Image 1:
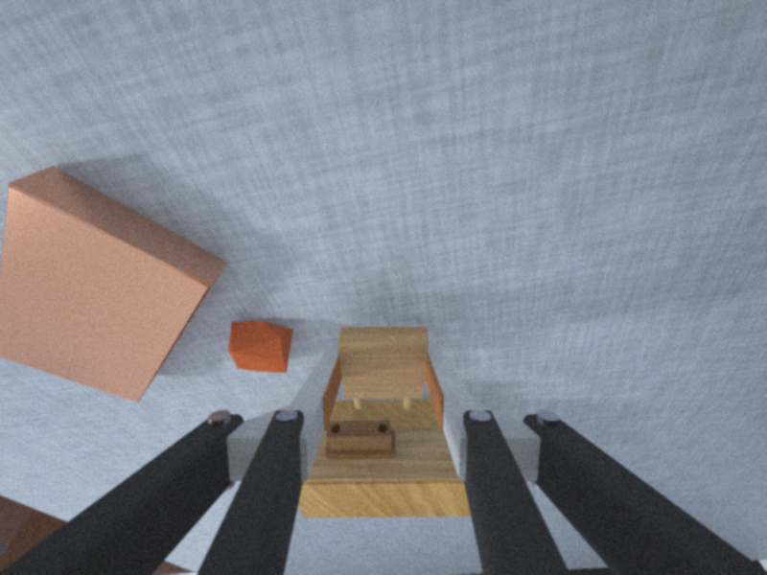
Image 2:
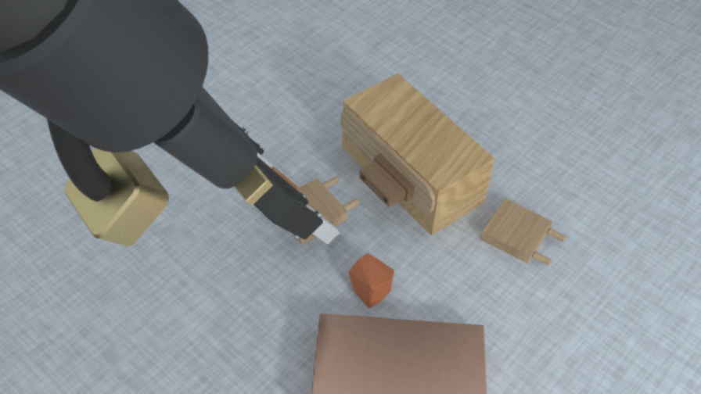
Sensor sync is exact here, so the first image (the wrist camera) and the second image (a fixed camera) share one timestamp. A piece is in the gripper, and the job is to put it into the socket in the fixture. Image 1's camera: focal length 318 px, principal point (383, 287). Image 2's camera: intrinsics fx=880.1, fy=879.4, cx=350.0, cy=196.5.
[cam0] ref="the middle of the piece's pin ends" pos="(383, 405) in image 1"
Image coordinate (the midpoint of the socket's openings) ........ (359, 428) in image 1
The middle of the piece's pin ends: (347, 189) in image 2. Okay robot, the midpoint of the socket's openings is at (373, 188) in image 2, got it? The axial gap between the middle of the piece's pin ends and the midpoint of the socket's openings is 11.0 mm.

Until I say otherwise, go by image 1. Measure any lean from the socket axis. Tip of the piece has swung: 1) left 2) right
1
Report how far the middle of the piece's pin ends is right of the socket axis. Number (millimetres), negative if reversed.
11.6
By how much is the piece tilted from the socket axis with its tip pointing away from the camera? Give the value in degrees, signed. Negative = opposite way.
-1.2
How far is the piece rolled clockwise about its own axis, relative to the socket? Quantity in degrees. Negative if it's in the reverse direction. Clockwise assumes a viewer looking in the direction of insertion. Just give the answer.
0.0
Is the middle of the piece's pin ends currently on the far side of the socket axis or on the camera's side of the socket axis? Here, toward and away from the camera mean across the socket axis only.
Far side
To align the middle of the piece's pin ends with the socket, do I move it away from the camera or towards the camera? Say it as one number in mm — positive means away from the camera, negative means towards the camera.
-2.9
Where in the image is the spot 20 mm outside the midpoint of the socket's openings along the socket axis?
(355, 403)
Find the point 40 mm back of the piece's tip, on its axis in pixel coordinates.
(383, 342)
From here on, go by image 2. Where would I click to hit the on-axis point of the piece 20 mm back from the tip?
(320, 204)
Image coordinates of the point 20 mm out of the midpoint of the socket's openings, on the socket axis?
(347, 203)
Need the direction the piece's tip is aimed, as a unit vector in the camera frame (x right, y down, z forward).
[0.81, -0.45, 0.37]
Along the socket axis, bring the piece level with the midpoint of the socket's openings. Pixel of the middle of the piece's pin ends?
(362, 181)
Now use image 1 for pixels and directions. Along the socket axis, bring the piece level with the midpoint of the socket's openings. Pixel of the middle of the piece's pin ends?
(384, 419)
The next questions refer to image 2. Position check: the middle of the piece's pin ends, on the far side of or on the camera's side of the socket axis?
Far side
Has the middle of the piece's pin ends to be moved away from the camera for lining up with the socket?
No
